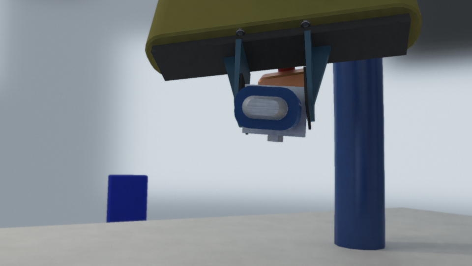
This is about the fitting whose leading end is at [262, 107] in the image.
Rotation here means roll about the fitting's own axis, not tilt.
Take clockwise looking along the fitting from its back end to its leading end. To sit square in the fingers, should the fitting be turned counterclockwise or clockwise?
Clockwise
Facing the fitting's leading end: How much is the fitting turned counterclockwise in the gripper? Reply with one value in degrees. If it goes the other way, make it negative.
-8
